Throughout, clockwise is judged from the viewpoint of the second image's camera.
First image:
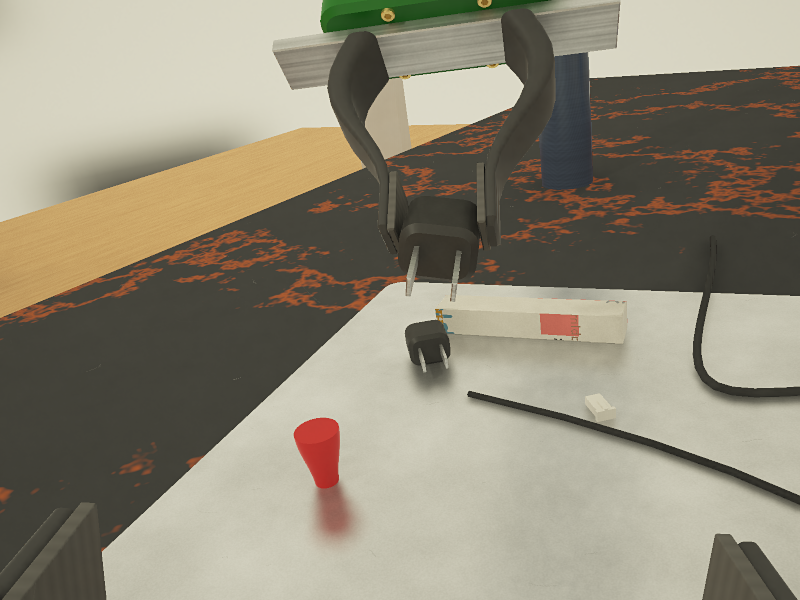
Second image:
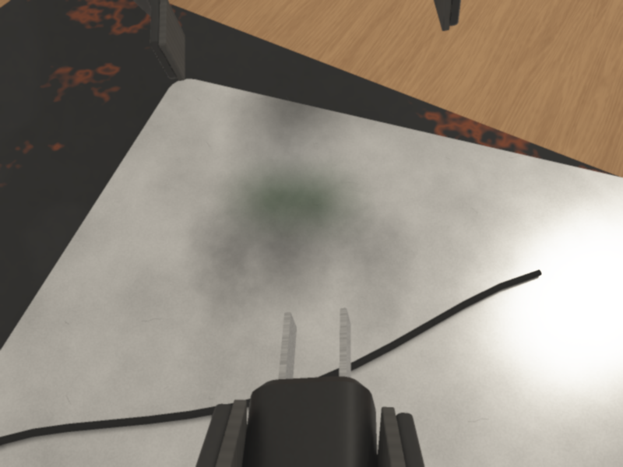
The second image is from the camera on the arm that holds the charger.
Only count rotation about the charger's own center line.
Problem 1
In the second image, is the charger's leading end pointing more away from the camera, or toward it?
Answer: Away
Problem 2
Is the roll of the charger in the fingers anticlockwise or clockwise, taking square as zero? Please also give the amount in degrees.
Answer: 12° anticlockwise
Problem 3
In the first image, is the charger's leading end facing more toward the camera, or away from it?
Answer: Toward
